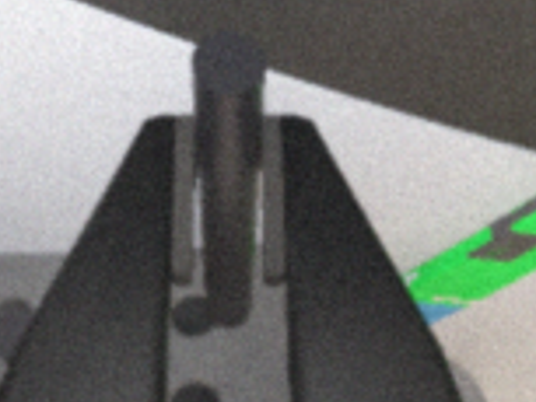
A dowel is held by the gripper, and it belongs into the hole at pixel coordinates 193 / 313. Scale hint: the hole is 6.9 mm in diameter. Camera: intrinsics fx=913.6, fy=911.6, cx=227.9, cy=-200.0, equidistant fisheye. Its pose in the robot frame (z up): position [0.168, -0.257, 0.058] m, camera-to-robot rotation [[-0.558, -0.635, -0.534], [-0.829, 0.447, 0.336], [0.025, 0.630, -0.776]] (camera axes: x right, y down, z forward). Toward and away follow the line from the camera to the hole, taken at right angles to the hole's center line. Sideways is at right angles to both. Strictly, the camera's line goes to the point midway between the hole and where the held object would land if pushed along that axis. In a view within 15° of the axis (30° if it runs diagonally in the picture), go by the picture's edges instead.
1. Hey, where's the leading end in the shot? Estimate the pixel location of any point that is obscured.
(228, 307)
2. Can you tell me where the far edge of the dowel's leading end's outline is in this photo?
(218, 289)
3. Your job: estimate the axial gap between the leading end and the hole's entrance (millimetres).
6.9 mm
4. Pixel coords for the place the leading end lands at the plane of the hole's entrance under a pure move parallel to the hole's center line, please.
(235, 321)
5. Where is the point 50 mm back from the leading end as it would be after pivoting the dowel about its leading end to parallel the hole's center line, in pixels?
(155, 146)
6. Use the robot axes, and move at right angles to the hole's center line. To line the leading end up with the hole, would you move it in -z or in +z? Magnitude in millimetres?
-z, 1.7 mm
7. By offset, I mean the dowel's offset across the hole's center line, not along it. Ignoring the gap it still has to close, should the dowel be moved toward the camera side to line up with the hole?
No
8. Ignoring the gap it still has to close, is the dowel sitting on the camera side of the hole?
Yes
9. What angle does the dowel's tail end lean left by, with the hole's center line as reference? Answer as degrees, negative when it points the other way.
-7
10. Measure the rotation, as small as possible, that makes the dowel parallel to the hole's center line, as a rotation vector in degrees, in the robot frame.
[0, 0, 8]
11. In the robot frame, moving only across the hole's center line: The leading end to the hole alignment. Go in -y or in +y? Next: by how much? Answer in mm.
+y, 5.6 mm
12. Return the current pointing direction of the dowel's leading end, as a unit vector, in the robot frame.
[-0.83, 0.56, 0.00]
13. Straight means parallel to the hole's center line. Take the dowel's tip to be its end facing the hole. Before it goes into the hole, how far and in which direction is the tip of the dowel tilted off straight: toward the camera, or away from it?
4° away from the camera
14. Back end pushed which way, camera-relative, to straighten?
Away from the camera.
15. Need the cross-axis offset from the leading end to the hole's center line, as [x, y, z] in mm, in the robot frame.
[2.7, 5.6, -1.7]
